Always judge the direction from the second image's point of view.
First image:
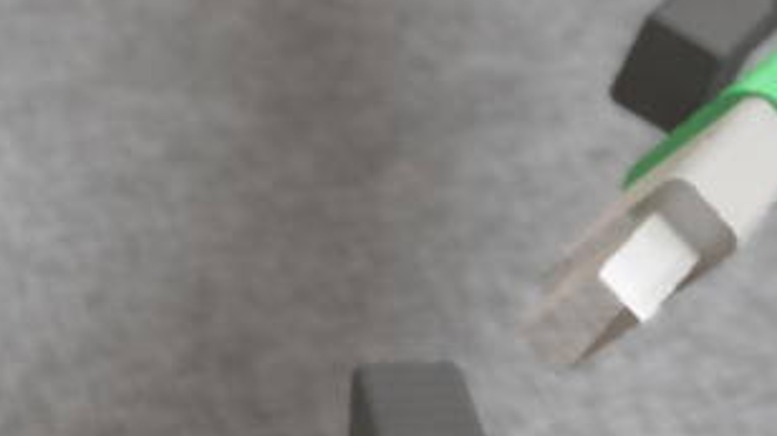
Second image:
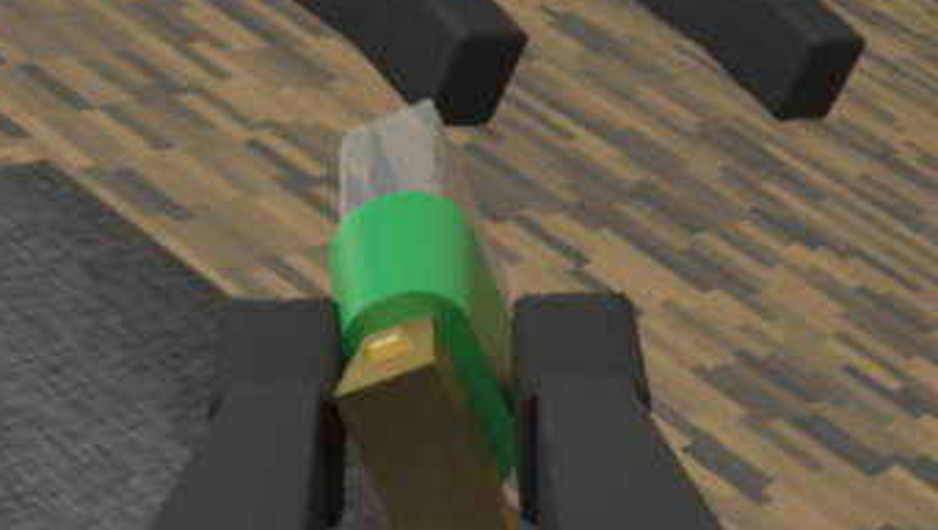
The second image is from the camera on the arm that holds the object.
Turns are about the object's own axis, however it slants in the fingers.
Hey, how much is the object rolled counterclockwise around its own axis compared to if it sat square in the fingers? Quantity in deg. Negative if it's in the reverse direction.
+20
